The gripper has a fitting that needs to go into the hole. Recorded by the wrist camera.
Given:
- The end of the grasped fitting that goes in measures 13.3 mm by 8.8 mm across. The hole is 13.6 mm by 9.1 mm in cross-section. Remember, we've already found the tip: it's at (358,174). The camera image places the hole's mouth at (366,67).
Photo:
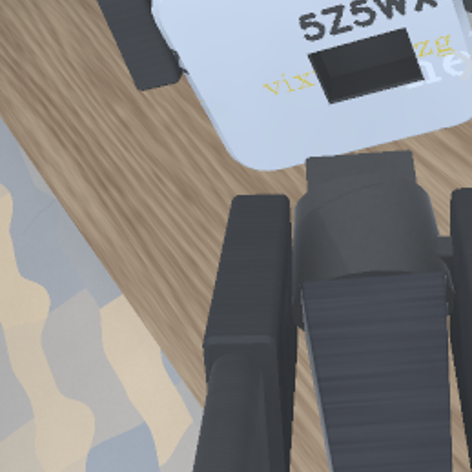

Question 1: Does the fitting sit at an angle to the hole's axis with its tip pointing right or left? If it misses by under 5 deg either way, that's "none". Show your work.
Tip at (358,174)
30 mm back along its center line: (381,382)
If it were straight, that would be at (365,368)
The difference has a component of 15.7 px right
At about 9.11 px/mm, that's 15.7 / 9.11 = 1.7 mm
Its tail end leans asin(1.7 / 30) = 3° that way, so its tip points left
So: none

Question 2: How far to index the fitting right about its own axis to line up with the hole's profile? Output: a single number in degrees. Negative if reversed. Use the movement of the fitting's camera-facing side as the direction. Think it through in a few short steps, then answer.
Across its tip, its midline runs from (309,178) to (408,171)
Matched to the hole, that would run from (312,187) to (406,162)
So it's rolled about 17° right
So: -17

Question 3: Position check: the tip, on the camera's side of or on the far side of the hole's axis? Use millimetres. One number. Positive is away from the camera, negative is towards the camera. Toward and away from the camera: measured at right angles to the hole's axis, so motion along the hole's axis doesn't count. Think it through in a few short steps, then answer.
Tip at (358,174), hole at (366,67)
Gap along the axis ≈ 21.0 mm
Pushed straight in, it lands at (355,70)
Its miss has a component of 2.6 px away from the camera
Scale that way ≈ 5.55 px/mm
Offset = 2.6 / 5.55 = 0.5 mm
So: 0.5

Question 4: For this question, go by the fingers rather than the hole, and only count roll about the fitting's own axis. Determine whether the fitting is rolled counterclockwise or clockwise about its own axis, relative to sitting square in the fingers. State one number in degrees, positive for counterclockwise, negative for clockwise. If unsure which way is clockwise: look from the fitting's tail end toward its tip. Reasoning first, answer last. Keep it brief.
Across its tip, its midline runs from (309,178) to (408,171)
Square in the fingers, that would run from (309,178) to (408,171)
So it's rolled about 0°
So: 0

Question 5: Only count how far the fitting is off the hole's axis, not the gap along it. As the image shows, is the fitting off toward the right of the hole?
No

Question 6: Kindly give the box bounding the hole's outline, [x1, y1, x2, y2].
[309, 29, 421, 102]

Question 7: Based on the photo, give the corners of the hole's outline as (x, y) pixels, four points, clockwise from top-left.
(309,55), (403,29), (421,78), (330,102)

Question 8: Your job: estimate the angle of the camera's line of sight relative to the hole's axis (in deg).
39 deg

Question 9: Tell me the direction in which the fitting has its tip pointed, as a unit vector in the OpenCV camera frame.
[-0.06, -0.78, 0.62]

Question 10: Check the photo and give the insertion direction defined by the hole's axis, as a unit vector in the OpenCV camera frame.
[0.00, -0.72, 0.70]
